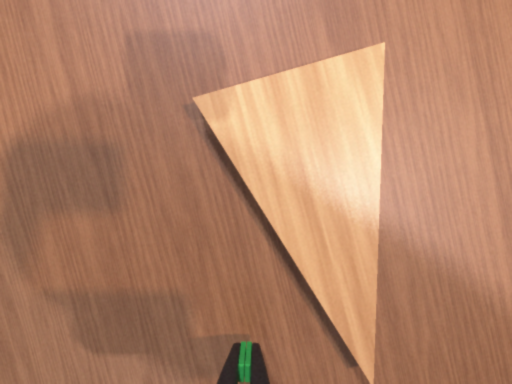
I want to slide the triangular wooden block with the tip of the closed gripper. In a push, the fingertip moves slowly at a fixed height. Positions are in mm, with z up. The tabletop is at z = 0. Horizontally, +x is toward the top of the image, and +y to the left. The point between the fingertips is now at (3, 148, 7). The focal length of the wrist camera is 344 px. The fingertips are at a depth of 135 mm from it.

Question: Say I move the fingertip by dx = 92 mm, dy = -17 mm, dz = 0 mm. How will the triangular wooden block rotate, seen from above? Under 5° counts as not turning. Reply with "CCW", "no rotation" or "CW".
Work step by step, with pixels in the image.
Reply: The push goes from (246, 349) to (292, 110).
In the image, it goes mostly up.
The center of mass is at (314, 179).
The push's line passes left of the center of mass.
Pushing up, left of the center of mass, turns it clockwise.
Answer: CW
